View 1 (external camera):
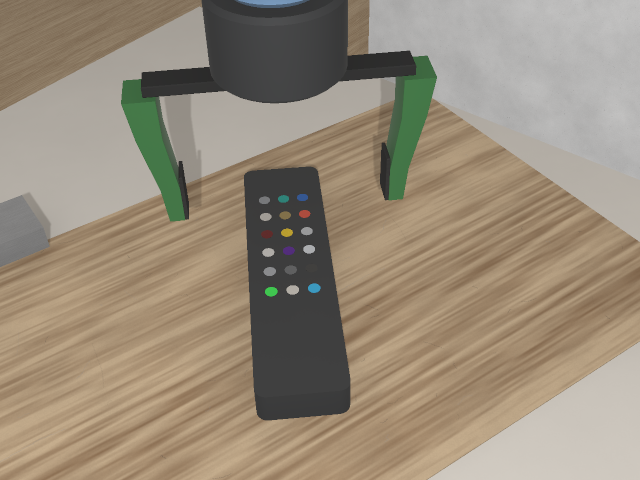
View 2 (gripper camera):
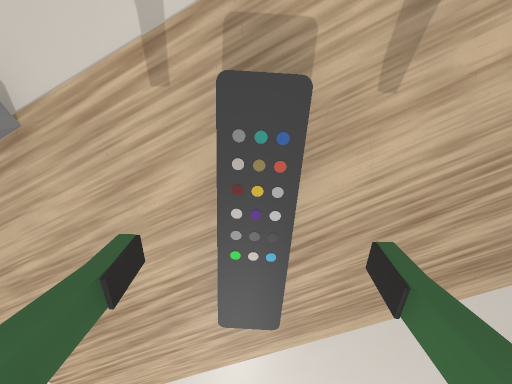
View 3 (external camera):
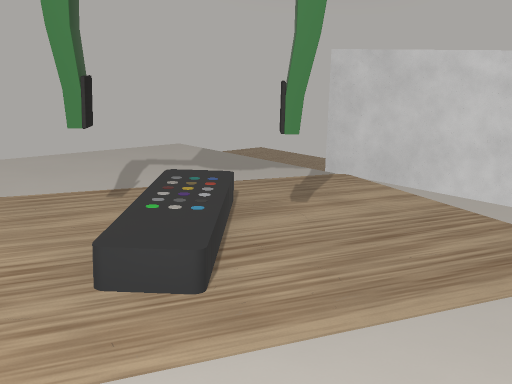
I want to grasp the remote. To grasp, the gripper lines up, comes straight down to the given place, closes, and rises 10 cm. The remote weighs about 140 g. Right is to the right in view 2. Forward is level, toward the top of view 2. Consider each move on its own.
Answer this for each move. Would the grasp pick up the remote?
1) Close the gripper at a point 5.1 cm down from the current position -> Yes.
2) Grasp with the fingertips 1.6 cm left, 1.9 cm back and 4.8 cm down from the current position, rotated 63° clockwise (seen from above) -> No.
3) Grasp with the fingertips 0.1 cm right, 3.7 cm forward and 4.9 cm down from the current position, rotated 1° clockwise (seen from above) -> Yes.
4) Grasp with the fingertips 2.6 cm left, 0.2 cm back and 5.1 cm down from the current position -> Yes.
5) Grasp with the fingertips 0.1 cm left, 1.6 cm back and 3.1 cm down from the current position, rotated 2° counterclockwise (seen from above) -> No.
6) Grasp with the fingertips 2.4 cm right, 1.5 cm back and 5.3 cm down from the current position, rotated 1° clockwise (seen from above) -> Yes.
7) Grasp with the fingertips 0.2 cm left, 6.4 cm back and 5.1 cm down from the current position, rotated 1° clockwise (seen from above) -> Yes.
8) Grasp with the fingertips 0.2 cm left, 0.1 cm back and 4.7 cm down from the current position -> Yes.
